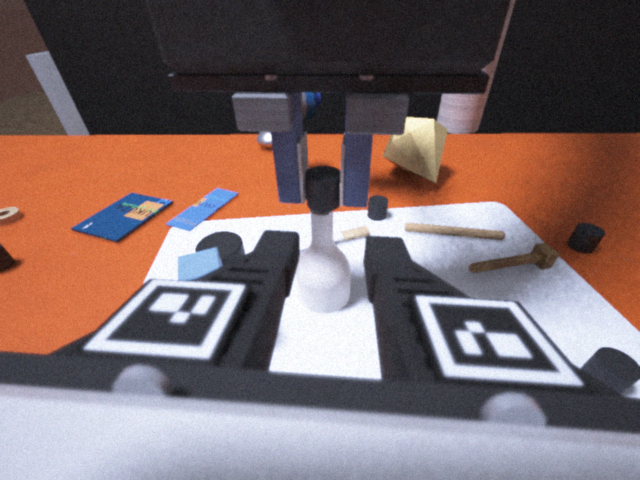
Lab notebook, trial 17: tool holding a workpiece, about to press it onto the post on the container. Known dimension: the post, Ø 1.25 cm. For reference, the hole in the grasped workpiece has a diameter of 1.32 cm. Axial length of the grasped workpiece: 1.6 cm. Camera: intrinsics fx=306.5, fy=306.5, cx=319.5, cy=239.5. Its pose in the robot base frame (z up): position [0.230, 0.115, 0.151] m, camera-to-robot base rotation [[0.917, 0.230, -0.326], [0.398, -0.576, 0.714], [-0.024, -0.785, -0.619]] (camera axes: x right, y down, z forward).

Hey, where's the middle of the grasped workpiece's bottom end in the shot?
[323, 203]

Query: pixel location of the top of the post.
[321, 208]

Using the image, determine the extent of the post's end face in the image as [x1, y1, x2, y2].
[309, 202, 333, 215]

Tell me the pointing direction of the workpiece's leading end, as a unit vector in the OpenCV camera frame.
[0.02, 0.79, 0.62]

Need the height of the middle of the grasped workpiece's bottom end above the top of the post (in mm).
8

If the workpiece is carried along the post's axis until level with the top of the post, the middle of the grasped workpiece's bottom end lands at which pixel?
[324, 216]

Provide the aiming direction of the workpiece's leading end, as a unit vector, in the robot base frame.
[0.00, 0.00, -1.00]

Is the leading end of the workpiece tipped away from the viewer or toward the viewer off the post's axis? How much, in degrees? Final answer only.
0°

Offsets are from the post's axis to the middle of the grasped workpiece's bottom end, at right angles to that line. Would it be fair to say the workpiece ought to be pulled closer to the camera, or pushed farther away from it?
pushed

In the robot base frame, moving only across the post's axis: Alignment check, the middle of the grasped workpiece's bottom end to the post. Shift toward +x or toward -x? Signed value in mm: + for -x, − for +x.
4

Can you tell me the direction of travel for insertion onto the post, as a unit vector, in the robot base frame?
[0.00, 0.00, -1.00]

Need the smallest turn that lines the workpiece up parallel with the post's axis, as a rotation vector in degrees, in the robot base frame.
[0, 0, 0]
